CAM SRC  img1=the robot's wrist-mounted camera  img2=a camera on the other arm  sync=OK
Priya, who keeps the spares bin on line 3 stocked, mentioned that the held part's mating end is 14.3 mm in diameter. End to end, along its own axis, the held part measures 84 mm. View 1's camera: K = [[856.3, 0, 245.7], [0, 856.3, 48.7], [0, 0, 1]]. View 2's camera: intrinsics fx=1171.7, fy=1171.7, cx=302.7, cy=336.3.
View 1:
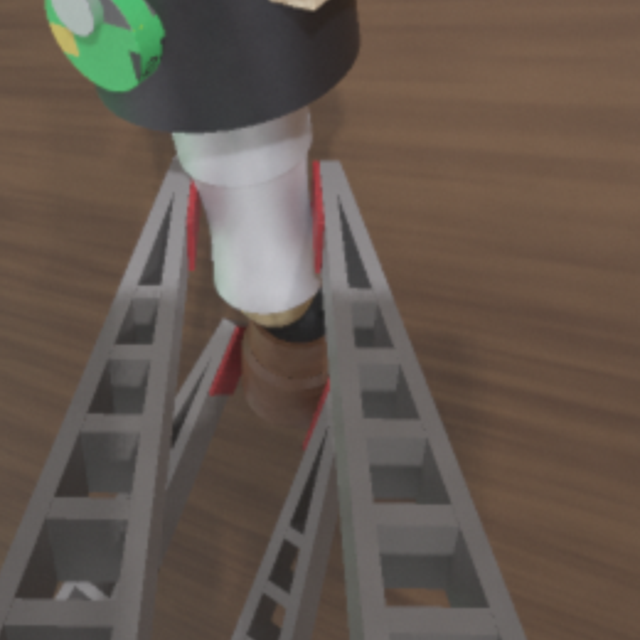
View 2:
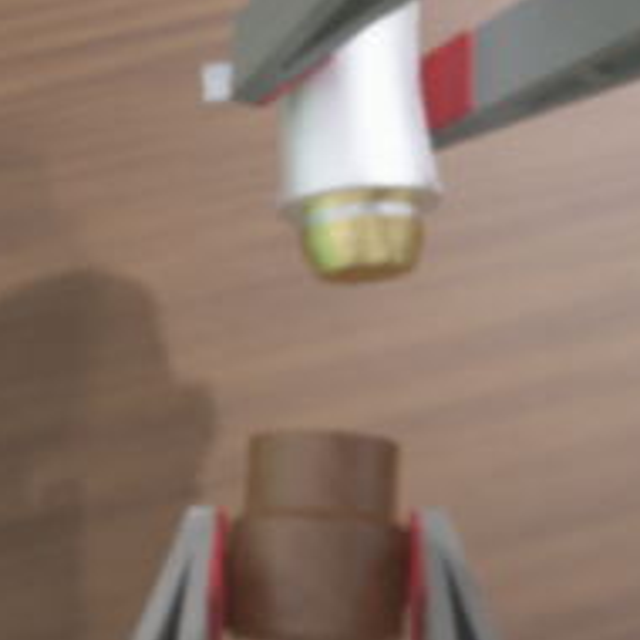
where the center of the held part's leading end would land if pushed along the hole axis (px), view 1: [274, 366]
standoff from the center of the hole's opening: 17.7 mm
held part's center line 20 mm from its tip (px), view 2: [349, 107]
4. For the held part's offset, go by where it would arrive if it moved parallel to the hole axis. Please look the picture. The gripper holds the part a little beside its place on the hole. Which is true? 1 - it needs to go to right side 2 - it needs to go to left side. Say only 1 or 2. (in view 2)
2
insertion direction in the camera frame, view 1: [0.00, 0.84, 0.54]
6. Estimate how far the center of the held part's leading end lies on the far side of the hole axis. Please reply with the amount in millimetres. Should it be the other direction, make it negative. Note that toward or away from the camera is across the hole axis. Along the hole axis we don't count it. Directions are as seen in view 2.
-13.4
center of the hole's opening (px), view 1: [296, 310]
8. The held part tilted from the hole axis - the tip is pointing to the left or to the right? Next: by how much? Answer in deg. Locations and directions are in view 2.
right, 8 degrees
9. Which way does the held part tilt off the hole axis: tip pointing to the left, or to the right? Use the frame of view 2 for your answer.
right
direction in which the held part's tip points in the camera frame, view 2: [0.09, 0.98, -0.16]
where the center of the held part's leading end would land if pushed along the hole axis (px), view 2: [358, 426]
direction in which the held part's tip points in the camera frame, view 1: [0.16, 0.84, 0.51]
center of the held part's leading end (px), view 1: [277, 300]
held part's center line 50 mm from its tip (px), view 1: [228, 59]
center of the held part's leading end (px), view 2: [365, 273]
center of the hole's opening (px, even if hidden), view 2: [324, 442]
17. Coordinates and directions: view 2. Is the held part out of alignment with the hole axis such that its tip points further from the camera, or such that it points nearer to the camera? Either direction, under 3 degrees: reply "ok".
further
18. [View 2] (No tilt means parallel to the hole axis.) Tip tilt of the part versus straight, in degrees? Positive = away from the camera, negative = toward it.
+5°
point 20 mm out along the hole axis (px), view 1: [300, 236]
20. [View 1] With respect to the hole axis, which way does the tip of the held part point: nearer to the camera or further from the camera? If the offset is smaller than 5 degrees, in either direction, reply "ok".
ok
